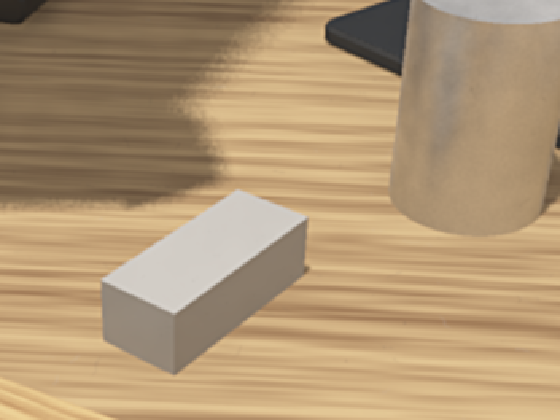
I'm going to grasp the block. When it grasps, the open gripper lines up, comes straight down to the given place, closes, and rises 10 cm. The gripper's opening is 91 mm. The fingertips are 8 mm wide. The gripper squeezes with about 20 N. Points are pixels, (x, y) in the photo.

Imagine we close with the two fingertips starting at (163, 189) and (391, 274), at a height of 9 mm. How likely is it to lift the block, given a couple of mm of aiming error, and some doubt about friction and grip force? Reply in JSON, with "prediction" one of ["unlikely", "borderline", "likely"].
{"prediction": "borderline"}
